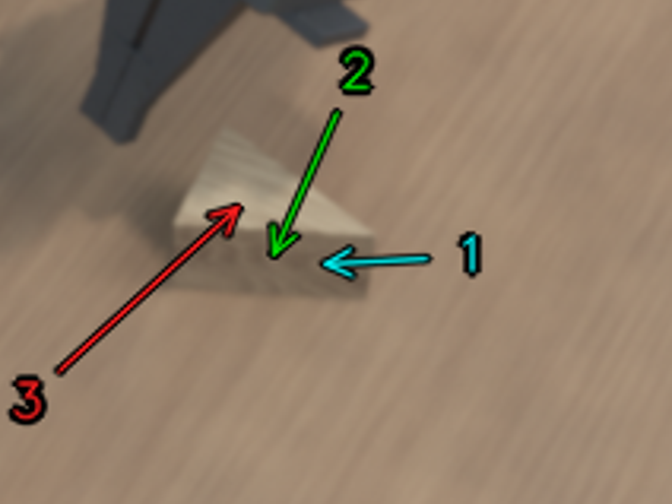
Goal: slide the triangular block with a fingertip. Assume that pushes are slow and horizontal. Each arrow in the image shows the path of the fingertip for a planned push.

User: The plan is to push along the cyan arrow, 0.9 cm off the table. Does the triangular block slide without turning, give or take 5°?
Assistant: No.
